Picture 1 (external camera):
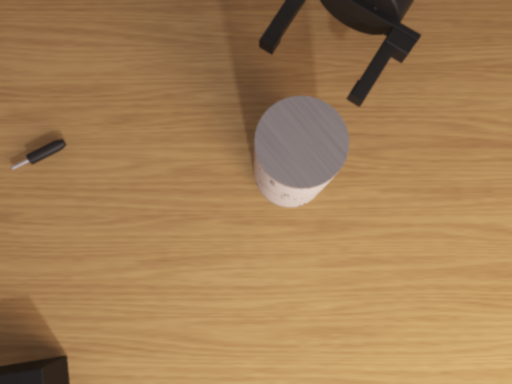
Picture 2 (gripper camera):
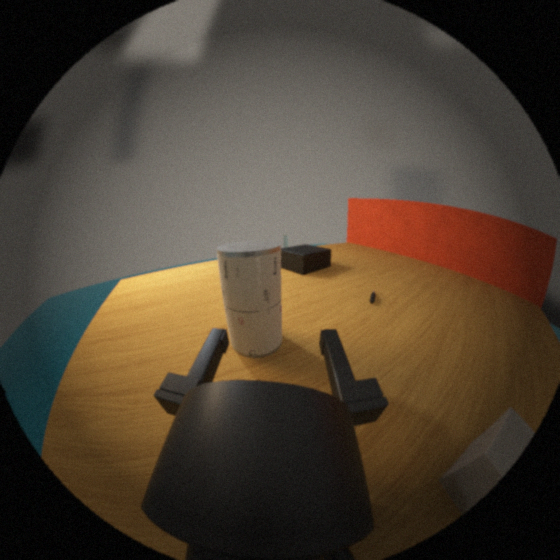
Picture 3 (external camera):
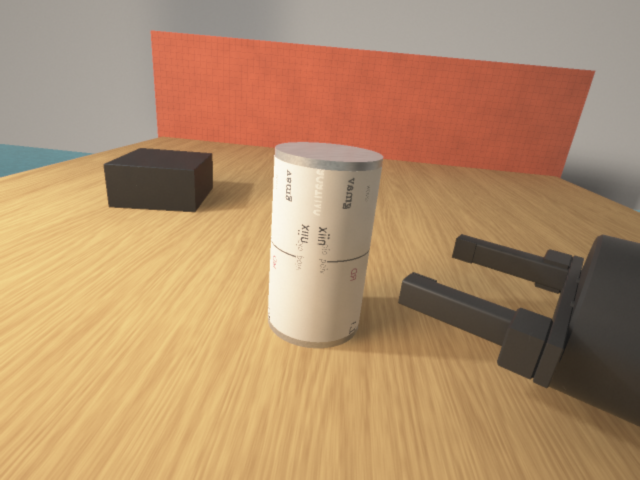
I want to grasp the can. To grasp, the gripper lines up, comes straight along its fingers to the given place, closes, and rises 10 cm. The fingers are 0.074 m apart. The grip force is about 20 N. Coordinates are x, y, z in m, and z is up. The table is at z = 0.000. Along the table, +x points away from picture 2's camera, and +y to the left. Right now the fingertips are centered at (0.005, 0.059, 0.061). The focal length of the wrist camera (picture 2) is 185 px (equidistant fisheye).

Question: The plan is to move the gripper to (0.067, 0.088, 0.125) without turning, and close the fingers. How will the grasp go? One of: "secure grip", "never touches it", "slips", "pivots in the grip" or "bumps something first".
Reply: secure grip

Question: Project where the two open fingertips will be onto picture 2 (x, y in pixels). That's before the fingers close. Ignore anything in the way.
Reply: (209, 245) and (281, 242)

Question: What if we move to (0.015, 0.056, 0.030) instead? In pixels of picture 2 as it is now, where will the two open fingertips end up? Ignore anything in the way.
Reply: (239, 355) and (317, 355)

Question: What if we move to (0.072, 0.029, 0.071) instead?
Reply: (268, 291) and (335, 290)

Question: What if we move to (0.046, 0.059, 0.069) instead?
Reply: (237, 304) and (312, 304)

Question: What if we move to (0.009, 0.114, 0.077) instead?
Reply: (169, 314) and (249, 318)
